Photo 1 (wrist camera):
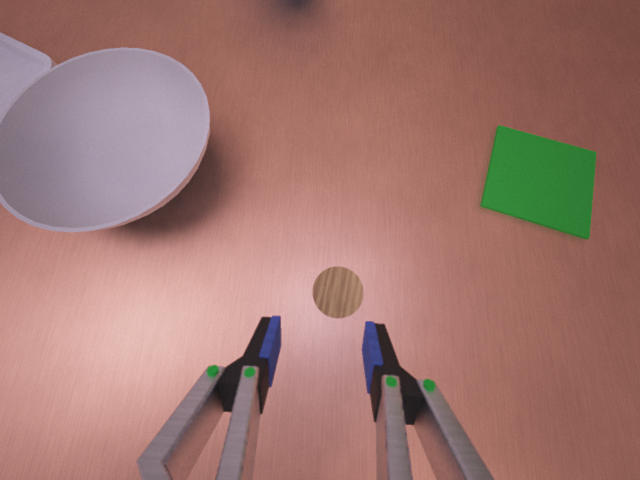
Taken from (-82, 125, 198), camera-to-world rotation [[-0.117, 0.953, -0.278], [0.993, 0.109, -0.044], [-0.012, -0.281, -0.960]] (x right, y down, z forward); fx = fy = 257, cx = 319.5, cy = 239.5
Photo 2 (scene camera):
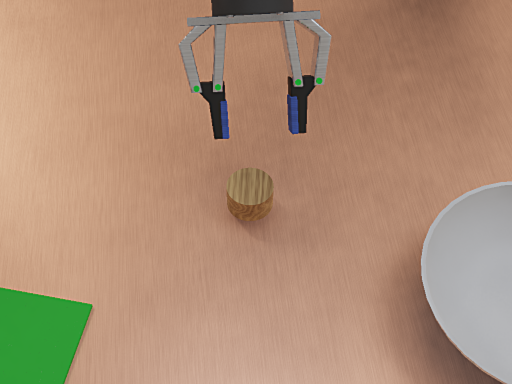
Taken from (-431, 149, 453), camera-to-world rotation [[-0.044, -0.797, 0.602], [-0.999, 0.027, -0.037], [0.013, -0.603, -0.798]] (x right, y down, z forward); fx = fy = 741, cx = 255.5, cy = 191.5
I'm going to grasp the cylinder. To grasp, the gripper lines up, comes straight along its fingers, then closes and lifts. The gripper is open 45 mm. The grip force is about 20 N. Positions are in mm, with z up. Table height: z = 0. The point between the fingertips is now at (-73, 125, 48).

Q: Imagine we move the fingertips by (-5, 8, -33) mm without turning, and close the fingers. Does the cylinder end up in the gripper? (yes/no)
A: no

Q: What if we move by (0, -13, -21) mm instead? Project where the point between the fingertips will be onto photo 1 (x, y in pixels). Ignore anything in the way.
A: (302, 328)

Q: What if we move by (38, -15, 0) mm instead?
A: (284, 406)

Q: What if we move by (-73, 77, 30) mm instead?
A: (491, 202)

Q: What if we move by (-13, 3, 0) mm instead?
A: (330, 308)

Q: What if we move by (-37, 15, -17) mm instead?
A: (352, 274)
